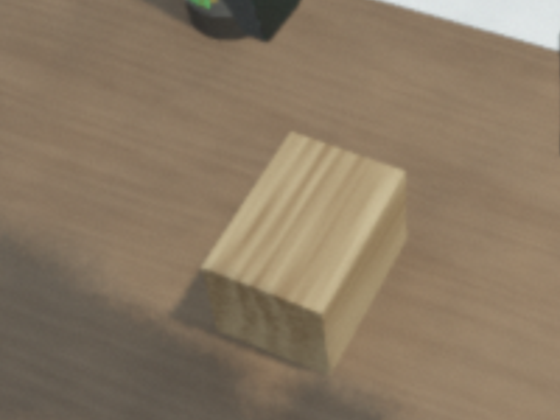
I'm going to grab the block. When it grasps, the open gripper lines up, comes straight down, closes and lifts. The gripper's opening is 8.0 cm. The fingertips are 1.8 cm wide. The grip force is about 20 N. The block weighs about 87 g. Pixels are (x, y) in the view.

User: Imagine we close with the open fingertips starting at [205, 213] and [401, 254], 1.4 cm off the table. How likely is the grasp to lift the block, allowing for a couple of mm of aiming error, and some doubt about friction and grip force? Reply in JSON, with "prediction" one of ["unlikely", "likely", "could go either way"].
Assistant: {"prediction": "likely"}
